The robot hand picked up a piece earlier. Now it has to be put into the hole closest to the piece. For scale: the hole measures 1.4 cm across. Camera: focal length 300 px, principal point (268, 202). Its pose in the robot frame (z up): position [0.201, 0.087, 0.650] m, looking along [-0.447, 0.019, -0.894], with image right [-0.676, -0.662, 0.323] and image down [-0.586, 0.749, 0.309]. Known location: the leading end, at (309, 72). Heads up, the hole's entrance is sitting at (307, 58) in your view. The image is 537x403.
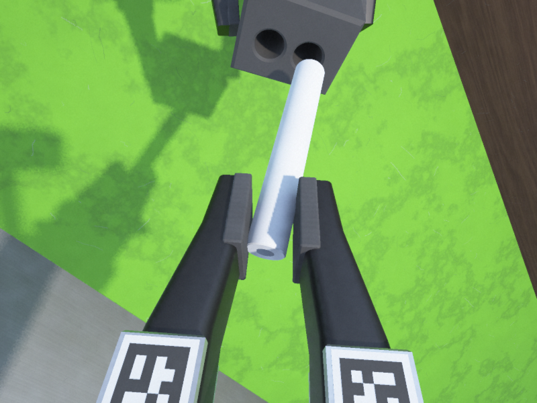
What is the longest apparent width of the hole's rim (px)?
30
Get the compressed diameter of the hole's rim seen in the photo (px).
27
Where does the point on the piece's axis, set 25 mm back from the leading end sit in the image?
(299, 112)
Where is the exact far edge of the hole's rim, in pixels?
(307, 71)
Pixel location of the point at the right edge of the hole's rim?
(322, 57)
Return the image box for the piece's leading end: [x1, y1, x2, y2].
[295, 59, 324, 84]
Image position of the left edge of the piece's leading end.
(295, 72)
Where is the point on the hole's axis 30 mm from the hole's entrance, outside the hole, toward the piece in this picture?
(307, 101)
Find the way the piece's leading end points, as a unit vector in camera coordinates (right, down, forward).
[0.23, -0.85, 0.47]
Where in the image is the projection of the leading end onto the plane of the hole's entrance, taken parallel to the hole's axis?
(309, 56)
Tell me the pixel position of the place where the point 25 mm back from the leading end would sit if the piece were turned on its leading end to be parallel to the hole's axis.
(310, 111)
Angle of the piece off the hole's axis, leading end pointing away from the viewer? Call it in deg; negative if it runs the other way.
-1
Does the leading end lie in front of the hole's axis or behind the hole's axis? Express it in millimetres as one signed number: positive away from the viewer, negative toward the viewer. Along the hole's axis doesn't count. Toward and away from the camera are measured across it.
-1
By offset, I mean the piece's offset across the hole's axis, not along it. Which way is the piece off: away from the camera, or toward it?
toward
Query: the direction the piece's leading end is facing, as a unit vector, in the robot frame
[0.14, -0.78, -0.61]
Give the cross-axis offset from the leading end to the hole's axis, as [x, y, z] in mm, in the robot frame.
[-0.3, 1.0, -1.0]
